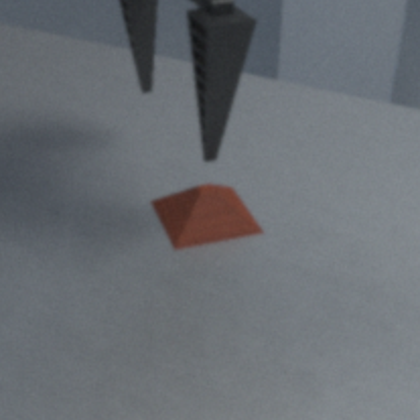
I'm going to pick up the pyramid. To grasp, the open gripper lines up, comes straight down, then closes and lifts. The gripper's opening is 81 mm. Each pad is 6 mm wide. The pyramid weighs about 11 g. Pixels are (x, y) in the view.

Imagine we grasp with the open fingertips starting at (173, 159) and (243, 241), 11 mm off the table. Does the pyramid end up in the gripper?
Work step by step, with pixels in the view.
Way in: clear.
The fingers overlap it by 5 mm from their tips.
They meet a corner or a slope.
That's too steep for friction to hold.
Answer: No
